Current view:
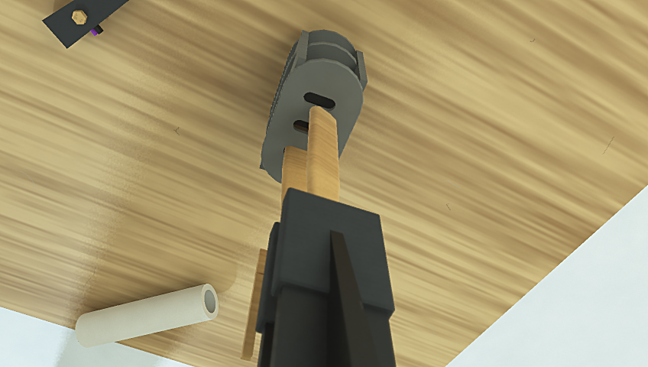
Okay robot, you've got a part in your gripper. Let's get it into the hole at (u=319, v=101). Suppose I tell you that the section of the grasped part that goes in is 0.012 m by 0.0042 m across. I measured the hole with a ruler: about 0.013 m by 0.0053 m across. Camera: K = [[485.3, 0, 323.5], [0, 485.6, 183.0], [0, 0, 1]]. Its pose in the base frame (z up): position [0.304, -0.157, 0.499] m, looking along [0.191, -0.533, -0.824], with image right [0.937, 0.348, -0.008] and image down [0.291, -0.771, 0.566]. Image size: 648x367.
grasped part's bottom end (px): [323, 112]
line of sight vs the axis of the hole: 25°
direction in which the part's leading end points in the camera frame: [0.00, -0.53, 0.84]
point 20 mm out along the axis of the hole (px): [318, 125]
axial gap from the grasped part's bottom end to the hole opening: 0.001 m
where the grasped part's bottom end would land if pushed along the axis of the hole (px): [323, 112]
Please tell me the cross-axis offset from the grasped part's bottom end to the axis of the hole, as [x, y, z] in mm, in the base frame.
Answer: [-2.9, 3.6, 0.0]
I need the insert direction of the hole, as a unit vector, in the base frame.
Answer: [0.00, 0.00, -1.00]
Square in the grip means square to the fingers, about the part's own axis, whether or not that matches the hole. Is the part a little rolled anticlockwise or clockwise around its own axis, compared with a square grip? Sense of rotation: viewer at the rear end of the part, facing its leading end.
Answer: clockwise
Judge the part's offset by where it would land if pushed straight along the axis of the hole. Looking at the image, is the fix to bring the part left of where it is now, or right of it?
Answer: The fix is to bring it left.
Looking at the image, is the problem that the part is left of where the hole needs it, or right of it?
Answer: It's right of it.
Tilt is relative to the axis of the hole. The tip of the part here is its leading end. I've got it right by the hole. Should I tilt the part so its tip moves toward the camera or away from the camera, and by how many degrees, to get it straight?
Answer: Tip toward the camera, 2°
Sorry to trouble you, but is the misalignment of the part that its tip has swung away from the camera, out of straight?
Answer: Yes
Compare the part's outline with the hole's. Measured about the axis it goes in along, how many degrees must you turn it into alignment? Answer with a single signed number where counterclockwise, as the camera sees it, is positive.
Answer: +18 degrees
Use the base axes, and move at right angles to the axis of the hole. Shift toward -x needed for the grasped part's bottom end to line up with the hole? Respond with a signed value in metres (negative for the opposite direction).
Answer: 0.003
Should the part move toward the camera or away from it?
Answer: toward
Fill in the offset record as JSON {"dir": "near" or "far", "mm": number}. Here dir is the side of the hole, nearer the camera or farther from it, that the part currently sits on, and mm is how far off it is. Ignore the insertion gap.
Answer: {"dir": "far", "mm": 4}
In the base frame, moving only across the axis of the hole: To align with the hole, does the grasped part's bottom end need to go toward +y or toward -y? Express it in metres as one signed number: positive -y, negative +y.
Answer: -0.004
